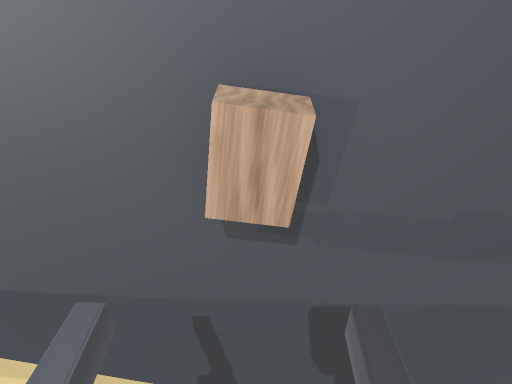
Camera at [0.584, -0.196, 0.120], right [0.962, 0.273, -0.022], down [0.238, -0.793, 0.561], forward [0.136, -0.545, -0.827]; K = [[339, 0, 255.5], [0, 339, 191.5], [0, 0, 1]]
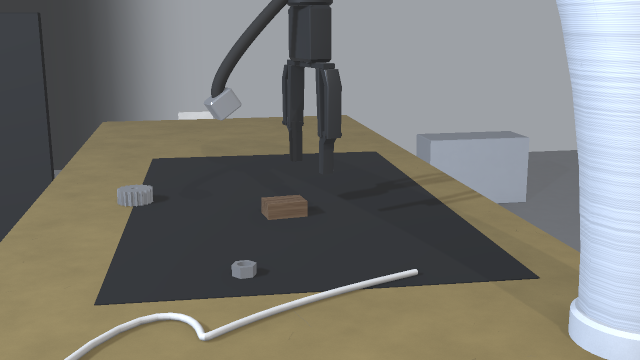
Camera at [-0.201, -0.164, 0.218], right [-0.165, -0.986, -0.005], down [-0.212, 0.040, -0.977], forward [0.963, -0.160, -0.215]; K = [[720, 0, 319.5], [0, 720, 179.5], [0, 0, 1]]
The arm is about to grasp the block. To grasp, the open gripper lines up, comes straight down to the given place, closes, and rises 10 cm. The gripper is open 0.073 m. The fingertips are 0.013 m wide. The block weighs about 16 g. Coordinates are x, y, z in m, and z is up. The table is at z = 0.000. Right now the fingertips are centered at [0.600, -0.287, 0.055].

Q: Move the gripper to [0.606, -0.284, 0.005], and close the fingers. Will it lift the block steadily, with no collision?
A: No

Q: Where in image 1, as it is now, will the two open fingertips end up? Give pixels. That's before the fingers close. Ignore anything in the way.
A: [170, 214] and [339, 216]
